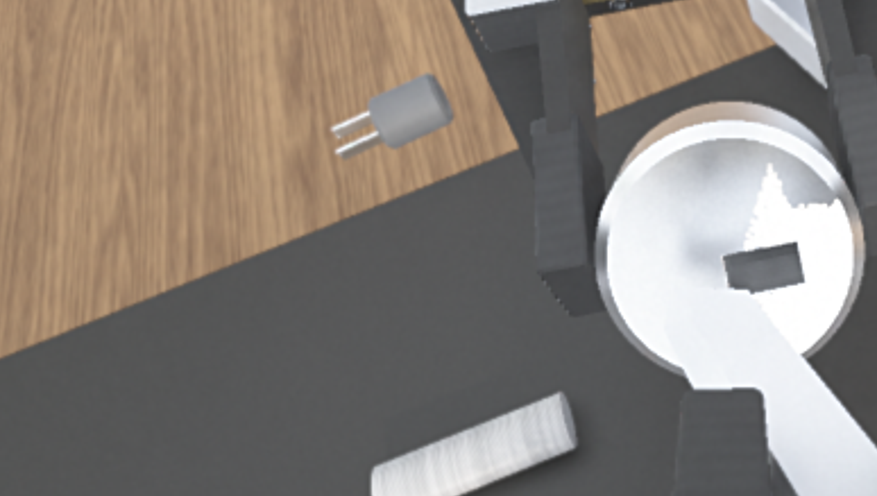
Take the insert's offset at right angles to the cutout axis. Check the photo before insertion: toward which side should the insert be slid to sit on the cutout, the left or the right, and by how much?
The right, 9.4 mm

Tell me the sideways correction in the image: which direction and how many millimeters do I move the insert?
Right, 9.4 mm

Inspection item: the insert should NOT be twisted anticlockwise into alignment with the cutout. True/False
False

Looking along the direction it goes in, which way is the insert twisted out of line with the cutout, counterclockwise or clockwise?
It's twisted 21° clockwise out of line.

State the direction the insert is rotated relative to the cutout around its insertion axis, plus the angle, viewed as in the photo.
clockwise, 21°

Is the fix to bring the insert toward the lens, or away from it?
Toward the lens, 1.6 mm.

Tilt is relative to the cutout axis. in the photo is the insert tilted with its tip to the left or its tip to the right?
left
